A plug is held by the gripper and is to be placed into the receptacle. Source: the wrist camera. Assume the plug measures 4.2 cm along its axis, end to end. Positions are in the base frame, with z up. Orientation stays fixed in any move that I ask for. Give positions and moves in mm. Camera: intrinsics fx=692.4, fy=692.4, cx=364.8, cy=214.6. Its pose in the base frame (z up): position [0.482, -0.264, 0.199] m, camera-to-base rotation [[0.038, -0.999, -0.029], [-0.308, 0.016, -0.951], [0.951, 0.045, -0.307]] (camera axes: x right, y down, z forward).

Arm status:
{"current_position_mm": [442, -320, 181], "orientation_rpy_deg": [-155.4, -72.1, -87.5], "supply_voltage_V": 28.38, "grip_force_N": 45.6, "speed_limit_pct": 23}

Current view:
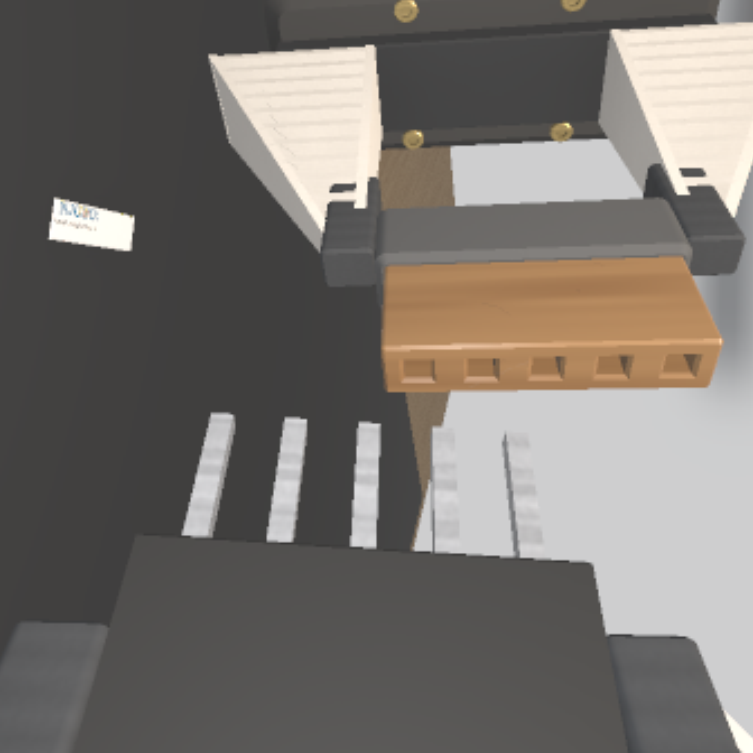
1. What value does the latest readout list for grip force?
45.6 N

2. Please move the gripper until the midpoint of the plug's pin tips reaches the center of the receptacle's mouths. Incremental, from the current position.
[5, -16, 18]

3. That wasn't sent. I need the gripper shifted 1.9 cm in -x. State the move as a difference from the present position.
[-19, 0, 0]
